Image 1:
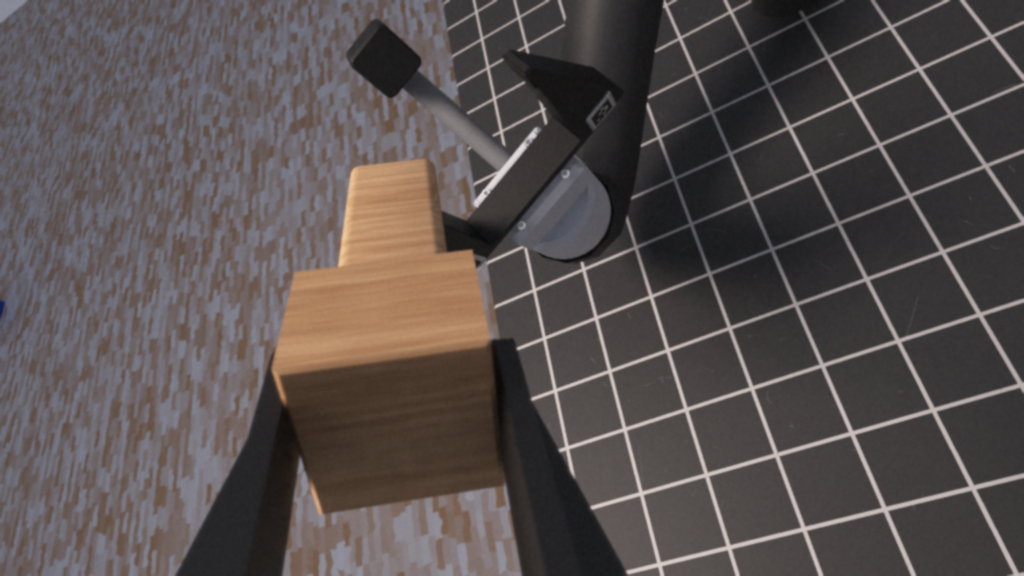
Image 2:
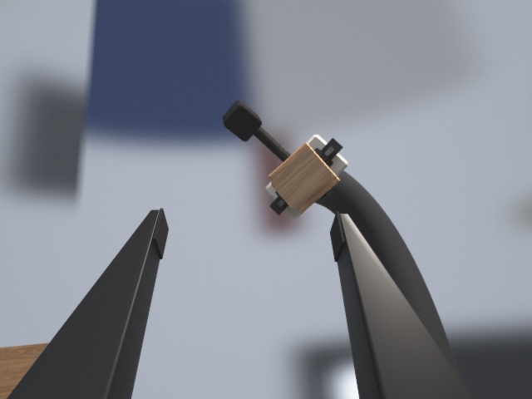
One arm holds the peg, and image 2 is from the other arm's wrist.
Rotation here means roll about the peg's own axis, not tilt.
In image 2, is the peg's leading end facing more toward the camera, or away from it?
Toward
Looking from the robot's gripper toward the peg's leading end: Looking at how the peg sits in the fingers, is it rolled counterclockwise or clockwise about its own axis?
Counterclockwise
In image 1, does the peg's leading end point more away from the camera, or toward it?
Away
